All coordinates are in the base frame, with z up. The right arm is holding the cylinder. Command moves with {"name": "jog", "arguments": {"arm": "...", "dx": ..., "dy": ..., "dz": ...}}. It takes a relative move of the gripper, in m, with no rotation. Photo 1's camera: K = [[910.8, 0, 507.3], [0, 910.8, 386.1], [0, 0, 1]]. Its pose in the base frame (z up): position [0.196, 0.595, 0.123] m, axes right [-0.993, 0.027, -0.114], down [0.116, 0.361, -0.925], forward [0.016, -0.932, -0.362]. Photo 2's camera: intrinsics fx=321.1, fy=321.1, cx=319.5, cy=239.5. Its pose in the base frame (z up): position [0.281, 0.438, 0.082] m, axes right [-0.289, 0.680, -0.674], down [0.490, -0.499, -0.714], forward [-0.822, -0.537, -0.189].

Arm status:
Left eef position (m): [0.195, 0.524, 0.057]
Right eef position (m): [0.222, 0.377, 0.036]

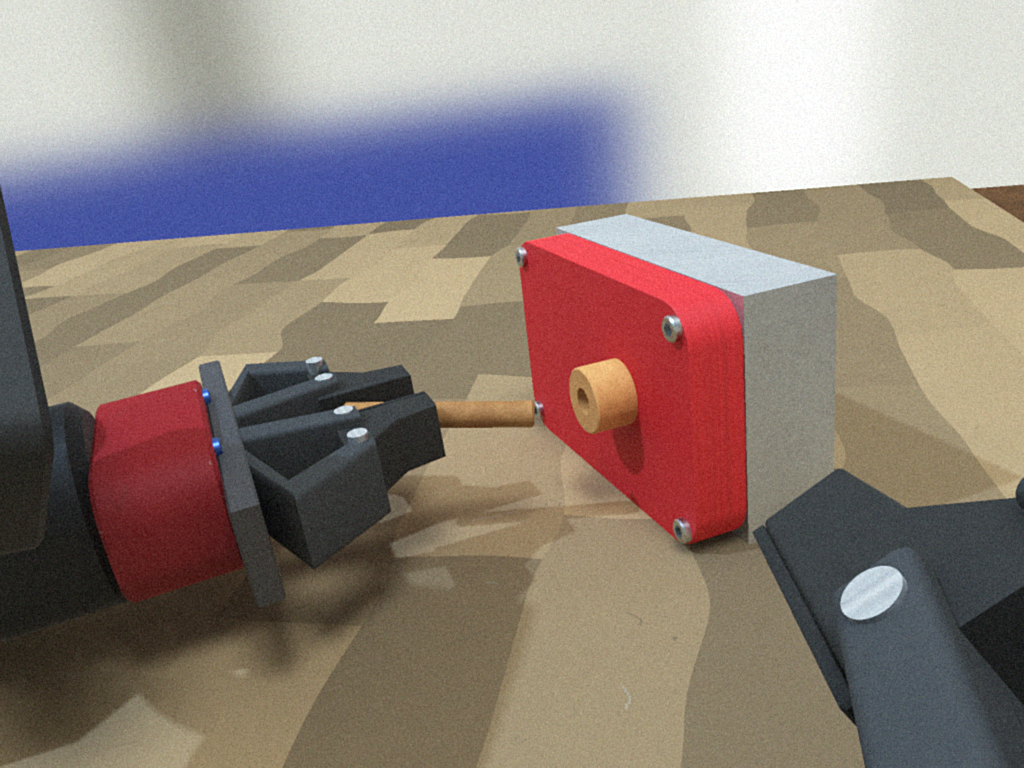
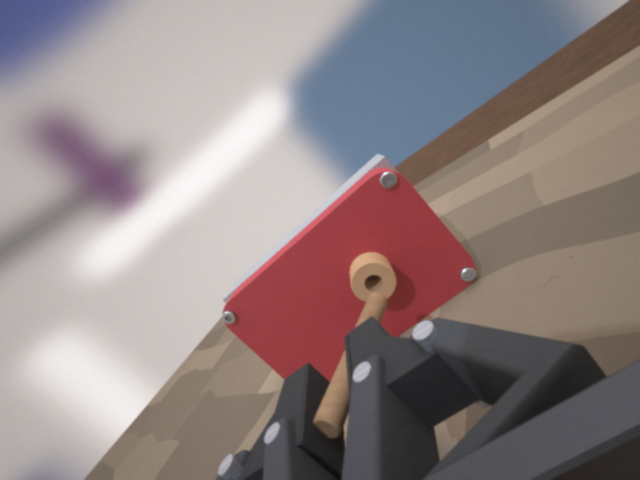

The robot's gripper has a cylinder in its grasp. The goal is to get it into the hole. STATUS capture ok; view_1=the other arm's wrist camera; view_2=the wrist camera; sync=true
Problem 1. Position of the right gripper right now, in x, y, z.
[0.222, 0.377, 0.036]
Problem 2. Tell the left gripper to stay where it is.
{"name": "jog", "arguments": {"arm": "left", "dx": 0.000, "dy": 0.000, "dz": 0.000}}
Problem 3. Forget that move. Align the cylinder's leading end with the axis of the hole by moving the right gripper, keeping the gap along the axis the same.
{"name": "jog", "arguments": {"arm": "right", "dx": 0.000, "dy": 0.000, "dz": 0.000}}
